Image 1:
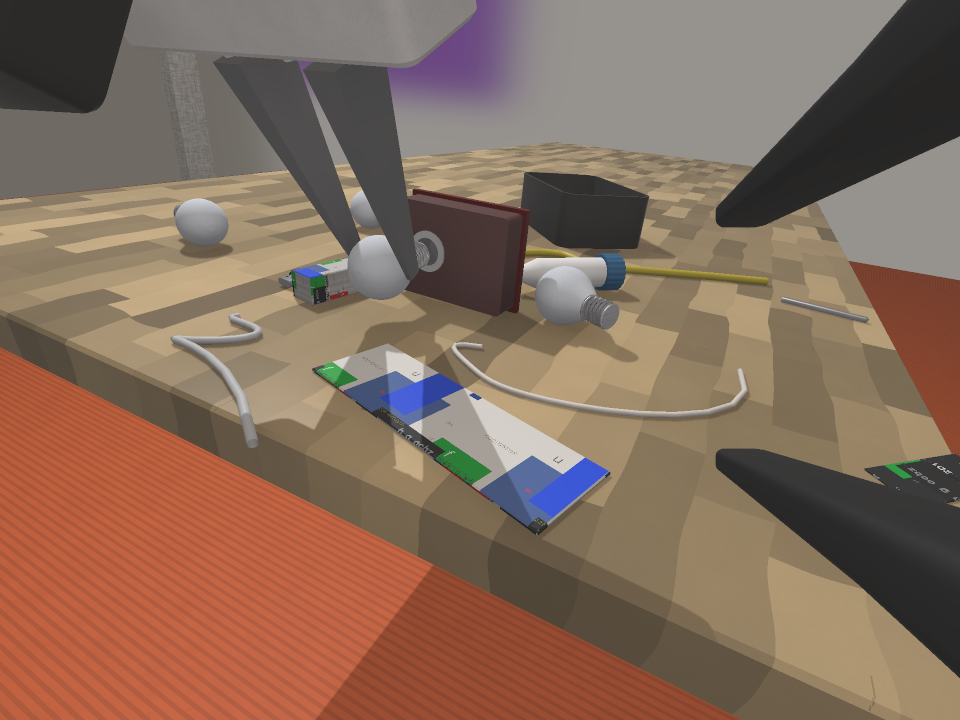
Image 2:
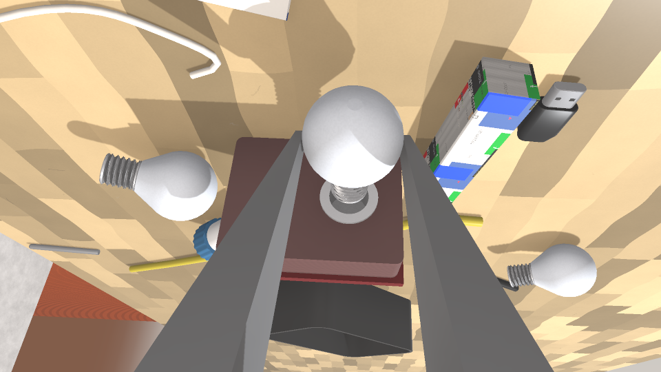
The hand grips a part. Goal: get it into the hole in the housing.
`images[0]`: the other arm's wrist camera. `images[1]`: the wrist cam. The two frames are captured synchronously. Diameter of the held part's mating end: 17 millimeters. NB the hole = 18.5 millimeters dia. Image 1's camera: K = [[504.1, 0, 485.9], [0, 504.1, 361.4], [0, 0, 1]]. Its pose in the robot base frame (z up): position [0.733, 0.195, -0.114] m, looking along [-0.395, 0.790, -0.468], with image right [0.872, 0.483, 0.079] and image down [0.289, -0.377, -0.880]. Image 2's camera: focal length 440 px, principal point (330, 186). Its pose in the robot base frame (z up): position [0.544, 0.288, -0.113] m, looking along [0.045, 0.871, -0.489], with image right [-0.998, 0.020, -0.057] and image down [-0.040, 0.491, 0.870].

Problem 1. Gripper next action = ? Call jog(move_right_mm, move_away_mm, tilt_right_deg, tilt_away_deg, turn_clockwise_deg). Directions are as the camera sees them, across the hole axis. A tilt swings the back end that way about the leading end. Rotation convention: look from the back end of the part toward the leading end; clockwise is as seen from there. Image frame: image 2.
jog(0.1, 0.0, 0, 0, 0)
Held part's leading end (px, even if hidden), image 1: (419, 254)
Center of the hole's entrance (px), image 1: (426, 251)
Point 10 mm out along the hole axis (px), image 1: (417, 254)
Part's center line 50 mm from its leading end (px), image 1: (367, 272)
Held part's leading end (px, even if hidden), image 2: (349, 188)
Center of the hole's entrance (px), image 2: (348, 196)
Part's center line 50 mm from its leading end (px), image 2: (353, 118)
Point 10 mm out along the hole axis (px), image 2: (349, 185)
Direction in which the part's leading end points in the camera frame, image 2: [0.00, 0.49, 0.87]
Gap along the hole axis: 7.8 mm
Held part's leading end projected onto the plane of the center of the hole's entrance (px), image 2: (348, 196)
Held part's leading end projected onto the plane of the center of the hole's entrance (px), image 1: (426, 251)
